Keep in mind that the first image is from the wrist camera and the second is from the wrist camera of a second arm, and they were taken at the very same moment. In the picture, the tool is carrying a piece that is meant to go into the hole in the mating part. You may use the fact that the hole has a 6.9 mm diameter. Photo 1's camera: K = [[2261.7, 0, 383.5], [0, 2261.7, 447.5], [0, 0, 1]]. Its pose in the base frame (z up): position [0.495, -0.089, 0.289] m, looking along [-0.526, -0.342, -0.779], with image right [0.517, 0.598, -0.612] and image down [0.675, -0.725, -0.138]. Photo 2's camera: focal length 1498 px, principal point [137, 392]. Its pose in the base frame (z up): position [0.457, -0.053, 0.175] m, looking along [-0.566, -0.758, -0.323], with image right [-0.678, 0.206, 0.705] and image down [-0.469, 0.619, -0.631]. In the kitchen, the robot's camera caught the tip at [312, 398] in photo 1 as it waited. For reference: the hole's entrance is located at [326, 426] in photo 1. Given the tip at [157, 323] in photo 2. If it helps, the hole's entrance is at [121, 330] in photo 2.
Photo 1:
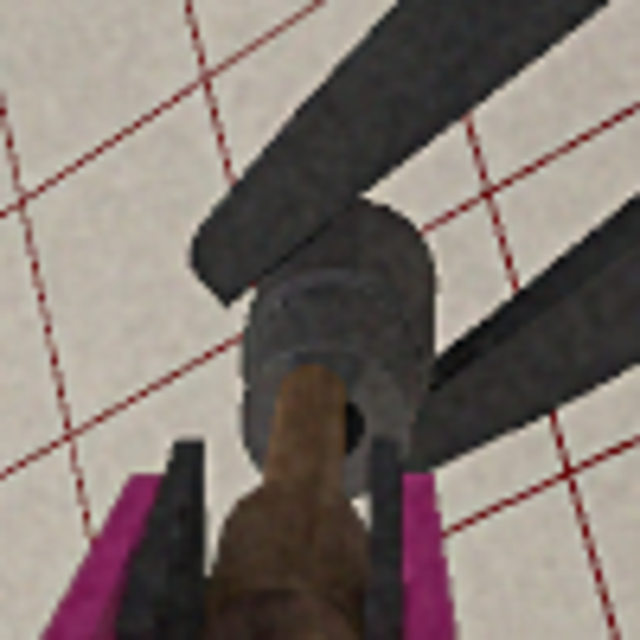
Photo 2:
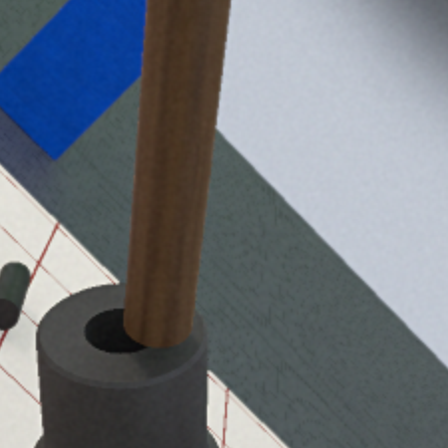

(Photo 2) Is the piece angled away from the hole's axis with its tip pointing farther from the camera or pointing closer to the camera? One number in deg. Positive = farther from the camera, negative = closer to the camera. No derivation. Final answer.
+7

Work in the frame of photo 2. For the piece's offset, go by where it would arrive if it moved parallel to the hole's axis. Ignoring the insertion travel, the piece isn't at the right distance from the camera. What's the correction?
Move it farther from the camera.
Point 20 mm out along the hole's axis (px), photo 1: [312, 521]
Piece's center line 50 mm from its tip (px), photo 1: [289, 585]
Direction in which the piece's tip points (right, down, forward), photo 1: [0.00, -0.27, 0.96]
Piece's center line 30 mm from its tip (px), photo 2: [185, 35]
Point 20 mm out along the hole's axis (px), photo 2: [115, 137]
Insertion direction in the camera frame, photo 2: [0.02, 0.77, 0.63]
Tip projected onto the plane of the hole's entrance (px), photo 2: [158, 339]
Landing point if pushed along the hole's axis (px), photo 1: [313, 391]

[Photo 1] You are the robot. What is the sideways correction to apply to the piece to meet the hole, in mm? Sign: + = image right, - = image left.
+1.6 mm

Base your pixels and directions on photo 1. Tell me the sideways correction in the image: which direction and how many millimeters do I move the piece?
Right, 1.6 mm
